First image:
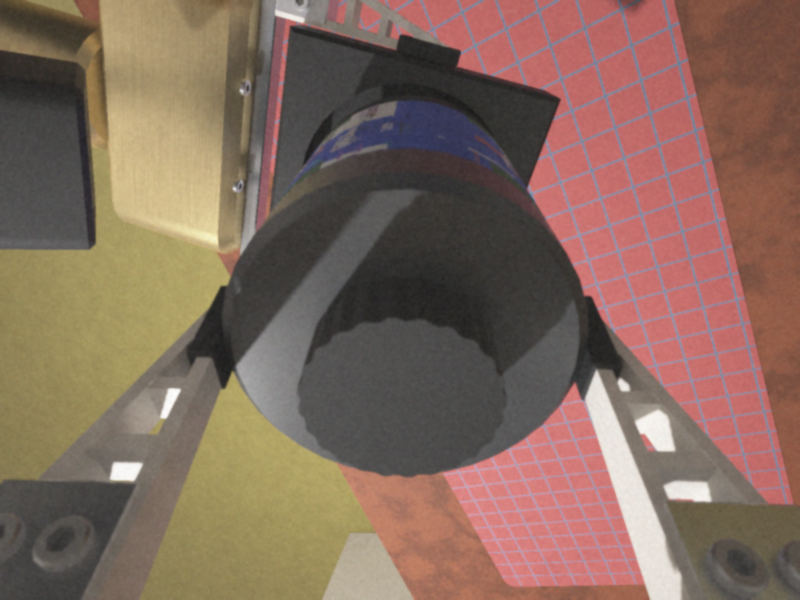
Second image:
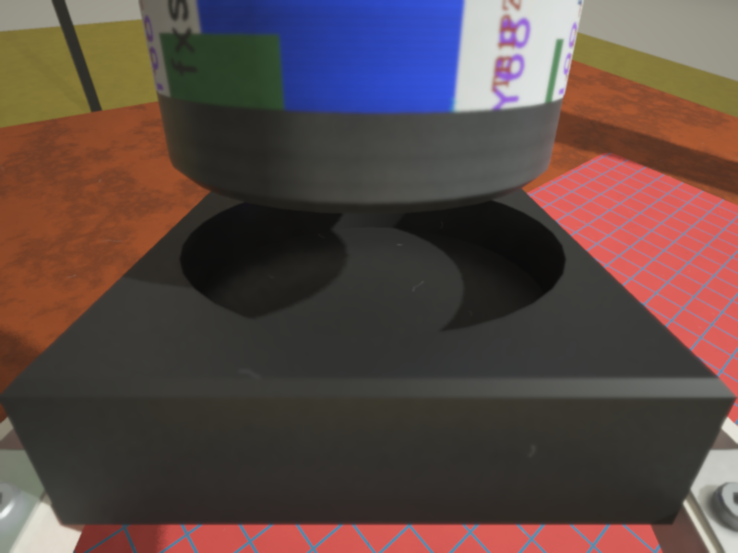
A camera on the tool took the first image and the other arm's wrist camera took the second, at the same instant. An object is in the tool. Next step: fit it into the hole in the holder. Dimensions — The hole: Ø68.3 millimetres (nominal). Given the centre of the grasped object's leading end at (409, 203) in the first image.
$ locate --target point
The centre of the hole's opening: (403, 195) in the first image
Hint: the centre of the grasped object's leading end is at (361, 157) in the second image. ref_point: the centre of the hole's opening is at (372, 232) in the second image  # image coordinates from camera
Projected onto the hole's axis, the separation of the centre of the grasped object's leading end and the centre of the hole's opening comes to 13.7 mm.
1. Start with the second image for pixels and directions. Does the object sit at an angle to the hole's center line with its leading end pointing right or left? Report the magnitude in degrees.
1° left

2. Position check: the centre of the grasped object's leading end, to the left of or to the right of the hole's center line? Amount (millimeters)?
2.0 mm left

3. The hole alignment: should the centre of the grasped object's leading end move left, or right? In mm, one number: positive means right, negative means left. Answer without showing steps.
2.0

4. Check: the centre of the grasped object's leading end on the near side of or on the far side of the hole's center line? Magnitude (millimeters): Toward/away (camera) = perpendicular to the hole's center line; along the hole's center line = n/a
1.6 mm to the far side

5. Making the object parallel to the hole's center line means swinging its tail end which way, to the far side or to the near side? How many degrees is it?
0°

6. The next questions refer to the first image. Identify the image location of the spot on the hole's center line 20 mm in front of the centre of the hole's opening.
(402, 215)

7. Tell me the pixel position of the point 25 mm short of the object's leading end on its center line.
(407, 235)

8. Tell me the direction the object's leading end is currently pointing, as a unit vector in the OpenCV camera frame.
[0.03, -0.52, 0.86]

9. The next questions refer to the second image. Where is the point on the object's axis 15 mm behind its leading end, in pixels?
(361, 63)

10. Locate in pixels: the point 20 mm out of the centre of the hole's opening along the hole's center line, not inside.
(372, 121)

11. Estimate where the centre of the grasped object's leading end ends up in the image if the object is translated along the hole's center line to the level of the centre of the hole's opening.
(361, 229)

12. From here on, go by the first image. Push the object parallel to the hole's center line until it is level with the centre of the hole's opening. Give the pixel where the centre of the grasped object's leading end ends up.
(409, 190)

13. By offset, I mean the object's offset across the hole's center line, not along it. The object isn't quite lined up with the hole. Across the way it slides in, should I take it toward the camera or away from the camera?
away
